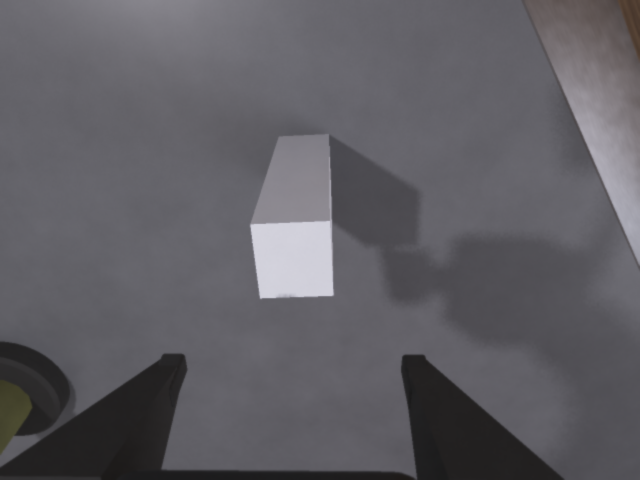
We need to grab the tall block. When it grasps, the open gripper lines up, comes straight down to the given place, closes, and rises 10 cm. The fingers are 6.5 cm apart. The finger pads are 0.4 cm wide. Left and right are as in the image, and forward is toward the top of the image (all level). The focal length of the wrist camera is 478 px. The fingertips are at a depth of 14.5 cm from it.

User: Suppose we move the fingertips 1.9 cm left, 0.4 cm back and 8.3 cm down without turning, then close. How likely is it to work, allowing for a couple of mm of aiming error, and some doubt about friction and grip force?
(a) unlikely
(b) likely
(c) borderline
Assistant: c
